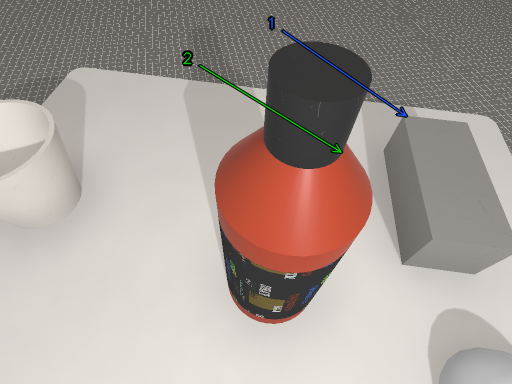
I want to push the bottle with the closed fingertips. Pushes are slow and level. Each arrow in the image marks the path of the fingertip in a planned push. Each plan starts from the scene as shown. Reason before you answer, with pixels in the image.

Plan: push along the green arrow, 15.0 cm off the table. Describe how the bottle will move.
Center of mass: (280, 235)
Path: (199, 65) to (341, 152)
The push is 15.0 cm up, and the edge of the base is 3.3 cm past the center of mass.
Tipping takes table friction over about 0.2, and most tables have more.
Answer: It starts to tip over.

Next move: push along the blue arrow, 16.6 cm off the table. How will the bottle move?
Center of mass: (280, 235)
Path: (282, 30) to (405, 115)
The push is 16.6 cm up, and the edge of the base is 3.3 cm past the center of mass.
Tipping takes table friction over about 0.2, and most tables have more.
Answer: It starts to tip over.
